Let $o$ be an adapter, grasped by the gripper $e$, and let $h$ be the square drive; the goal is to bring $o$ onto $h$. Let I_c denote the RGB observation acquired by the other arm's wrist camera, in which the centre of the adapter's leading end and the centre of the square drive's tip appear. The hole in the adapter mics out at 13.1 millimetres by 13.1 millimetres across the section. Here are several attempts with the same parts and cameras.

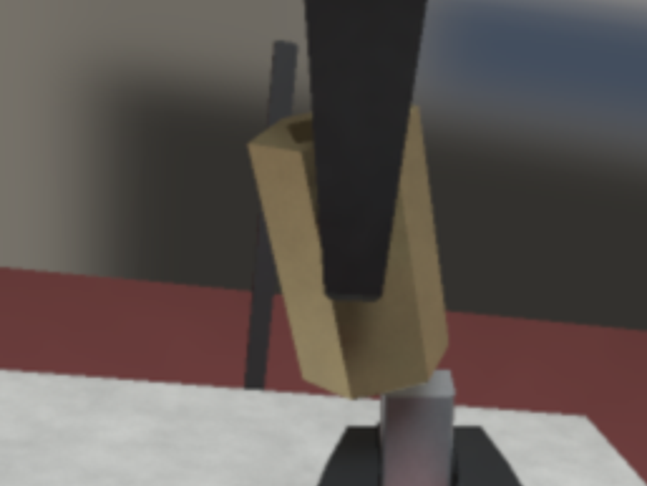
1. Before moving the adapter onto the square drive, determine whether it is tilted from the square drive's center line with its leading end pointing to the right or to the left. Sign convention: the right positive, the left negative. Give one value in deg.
+9
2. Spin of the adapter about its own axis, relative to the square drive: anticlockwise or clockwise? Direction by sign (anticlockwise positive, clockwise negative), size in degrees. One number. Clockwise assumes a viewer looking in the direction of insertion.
+10
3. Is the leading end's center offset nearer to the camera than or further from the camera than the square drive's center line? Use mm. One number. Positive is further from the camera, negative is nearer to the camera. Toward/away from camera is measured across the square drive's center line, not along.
-3.5

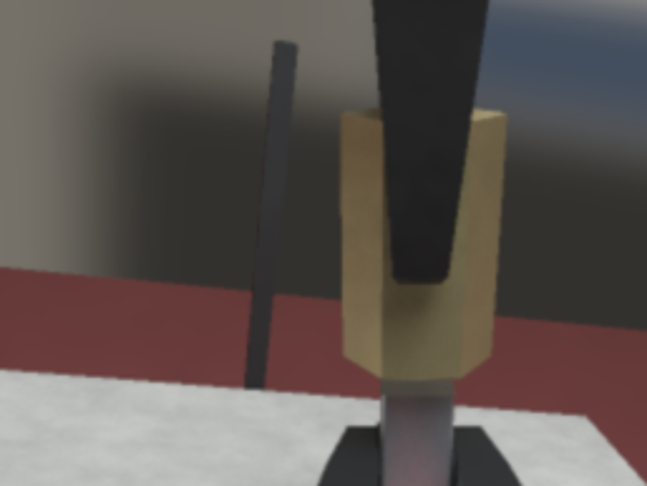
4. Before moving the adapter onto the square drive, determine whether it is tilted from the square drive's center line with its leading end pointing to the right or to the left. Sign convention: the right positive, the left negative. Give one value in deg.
0
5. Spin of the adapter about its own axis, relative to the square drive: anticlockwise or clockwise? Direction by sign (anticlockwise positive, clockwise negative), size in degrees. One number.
0
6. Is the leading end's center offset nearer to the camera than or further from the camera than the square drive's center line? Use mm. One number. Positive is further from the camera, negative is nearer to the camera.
0.0

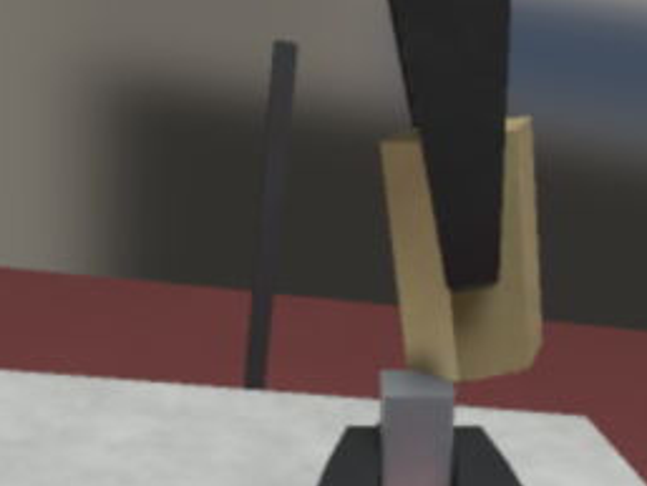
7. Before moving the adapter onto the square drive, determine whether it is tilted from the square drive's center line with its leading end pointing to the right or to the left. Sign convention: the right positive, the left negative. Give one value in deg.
+8
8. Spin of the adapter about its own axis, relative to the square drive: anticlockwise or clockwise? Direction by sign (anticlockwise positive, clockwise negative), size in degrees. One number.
+10
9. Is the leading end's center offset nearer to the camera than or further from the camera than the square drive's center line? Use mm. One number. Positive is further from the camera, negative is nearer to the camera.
+9.6

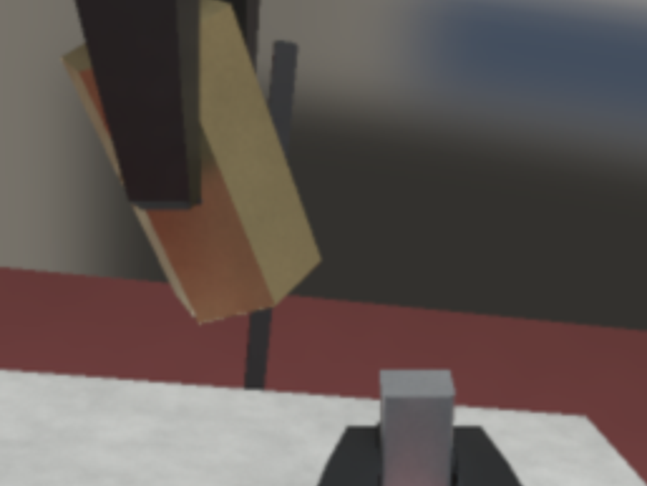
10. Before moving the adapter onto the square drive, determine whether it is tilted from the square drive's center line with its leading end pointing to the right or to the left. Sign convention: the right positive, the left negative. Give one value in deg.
+17
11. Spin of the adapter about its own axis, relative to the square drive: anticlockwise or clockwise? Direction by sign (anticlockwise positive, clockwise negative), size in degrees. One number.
-5
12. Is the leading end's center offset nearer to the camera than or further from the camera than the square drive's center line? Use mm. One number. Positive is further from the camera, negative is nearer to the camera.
-0.8

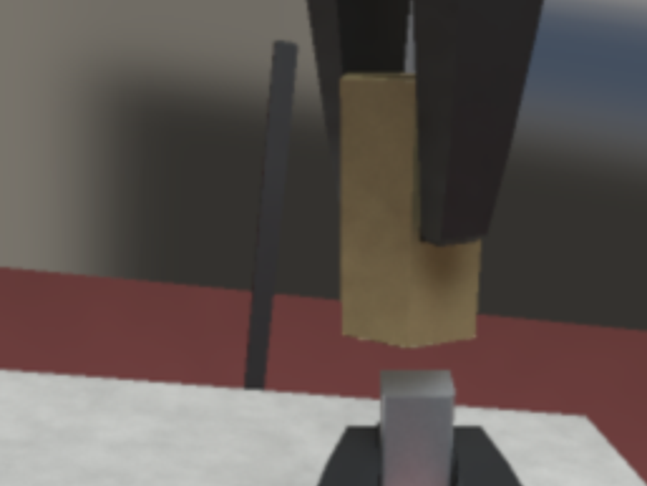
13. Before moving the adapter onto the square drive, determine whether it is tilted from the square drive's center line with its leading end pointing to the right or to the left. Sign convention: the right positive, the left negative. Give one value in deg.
0
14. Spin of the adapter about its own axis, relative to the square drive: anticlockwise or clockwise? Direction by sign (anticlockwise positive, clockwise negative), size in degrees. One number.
+27
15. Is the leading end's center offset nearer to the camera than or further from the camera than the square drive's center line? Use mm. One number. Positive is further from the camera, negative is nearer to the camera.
+2.3

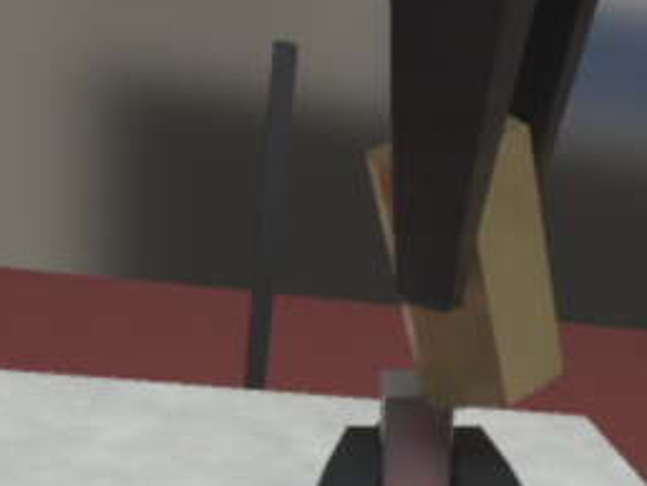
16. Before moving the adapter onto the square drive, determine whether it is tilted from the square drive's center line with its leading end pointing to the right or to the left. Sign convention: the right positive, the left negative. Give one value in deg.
+13
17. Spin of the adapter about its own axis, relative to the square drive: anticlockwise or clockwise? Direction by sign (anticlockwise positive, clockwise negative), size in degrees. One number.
-23
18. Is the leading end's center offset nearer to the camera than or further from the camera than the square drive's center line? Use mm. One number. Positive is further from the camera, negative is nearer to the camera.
-3.8

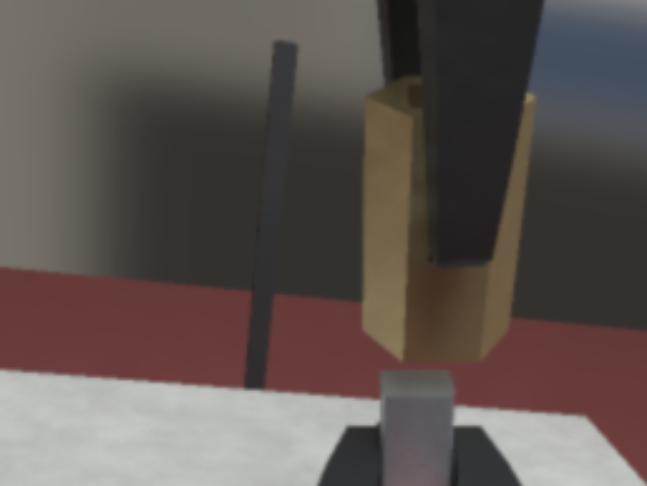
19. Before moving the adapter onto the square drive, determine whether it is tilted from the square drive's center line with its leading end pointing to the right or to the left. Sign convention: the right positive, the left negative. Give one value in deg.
-1
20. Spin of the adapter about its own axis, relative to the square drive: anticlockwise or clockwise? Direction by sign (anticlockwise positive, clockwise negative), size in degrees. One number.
+1
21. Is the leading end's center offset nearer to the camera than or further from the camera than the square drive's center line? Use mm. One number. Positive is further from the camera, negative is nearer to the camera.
+4.2

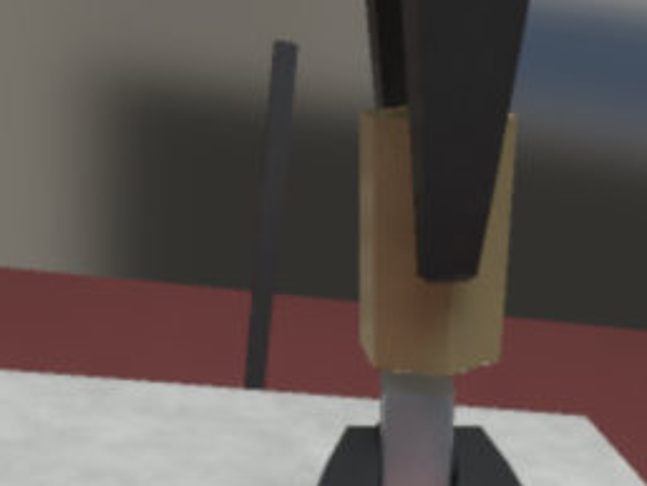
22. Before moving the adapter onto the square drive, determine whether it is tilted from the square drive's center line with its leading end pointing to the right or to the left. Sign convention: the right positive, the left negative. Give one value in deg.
0
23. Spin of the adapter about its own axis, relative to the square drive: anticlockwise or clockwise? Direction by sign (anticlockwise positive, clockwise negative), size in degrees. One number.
-20
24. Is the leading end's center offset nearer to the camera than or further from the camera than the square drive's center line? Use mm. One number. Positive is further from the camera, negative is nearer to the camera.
+3.3
